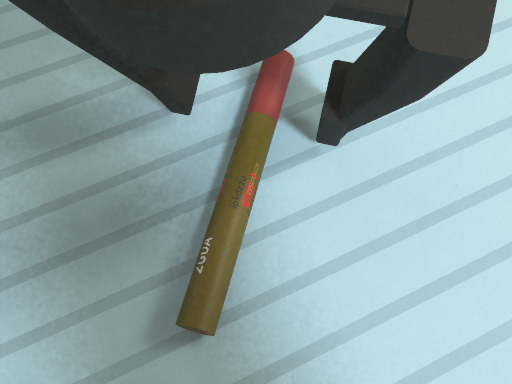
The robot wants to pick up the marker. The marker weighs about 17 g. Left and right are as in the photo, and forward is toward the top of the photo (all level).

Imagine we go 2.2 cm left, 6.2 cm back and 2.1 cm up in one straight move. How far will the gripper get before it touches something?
All the way
